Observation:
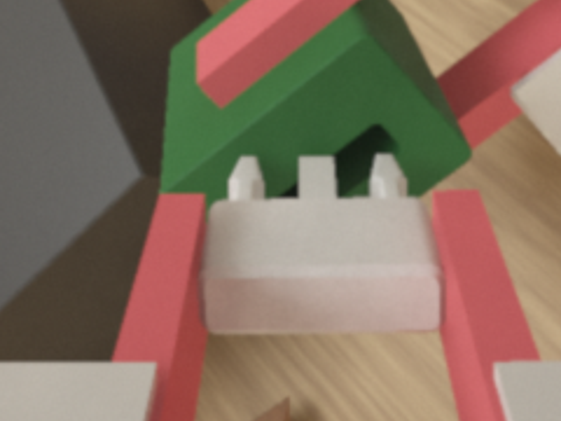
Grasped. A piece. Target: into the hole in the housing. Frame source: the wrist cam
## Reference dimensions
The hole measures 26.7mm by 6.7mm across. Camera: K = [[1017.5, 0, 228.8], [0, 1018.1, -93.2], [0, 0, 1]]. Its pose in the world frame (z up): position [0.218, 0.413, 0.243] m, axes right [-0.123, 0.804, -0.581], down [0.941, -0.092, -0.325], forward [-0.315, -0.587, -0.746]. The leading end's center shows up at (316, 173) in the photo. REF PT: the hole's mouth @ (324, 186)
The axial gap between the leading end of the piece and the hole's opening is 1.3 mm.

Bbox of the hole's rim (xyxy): [244, 120, 404, 250]
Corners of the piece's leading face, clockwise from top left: (239, 156), (392, 153), (393, 190), (241, 193)
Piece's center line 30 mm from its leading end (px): (320, 280)
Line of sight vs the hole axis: 31.3°
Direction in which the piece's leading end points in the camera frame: [0.07, -0.19, 0.98]
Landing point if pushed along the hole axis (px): (315, 169)
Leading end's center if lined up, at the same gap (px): (325, 190)
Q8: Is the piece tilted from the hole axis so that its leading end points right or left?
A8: Right
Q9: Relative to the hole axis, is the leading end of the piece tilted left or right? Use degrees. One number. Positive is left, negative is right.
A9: -4.3
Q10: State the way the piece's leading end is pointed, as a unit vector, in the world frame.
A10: [-0.50, -0.50, -0.71]
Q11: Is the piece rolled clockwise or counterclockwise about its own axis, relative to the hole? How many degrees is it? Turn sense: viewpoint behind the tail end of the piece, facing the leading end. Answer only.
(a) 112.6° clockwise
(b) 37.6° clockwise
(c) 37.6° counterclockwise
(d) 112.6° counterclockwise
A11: b
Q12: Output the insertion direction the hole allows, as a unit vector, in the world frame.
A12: [-0.55, -0.56, -0.62]
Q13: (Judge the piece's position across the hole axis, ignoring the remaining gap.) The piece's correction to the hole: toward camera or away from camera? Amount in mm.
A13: Away from camera, 3.2 mm.
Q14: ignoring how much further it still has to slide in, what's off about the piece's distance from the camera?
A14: it's too close
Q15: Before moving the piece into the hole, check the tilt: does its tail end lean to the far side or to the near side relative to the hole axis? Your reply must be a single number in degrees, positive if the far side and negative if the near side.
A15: -5.3
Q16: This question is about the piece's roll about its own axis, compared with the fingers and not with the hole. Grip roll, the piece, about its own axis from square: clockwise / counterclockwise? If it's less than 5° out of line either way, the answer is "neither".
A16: neither
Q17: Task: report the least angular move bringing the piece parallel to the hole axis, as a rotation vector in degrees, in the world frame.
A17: [-5, 5, 0]
